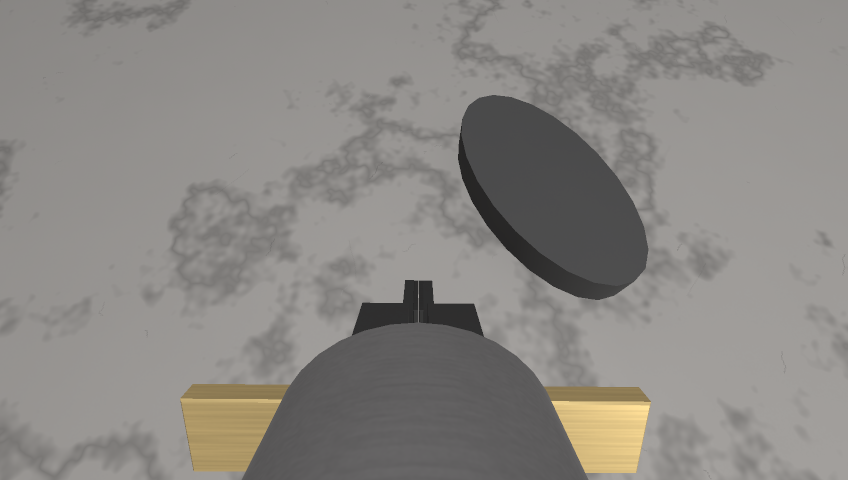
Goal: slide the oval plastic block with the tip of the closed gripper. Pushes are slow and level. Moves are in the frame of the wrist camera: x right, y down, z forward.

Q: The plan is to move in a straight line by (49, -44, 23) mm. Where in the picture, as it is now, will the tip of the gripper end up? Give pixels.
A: (531, 197)

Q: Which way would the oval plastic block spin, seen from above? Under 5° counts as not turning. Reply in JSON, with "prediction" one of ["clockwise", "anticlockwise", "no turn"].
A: {"prediction": "no turn"}
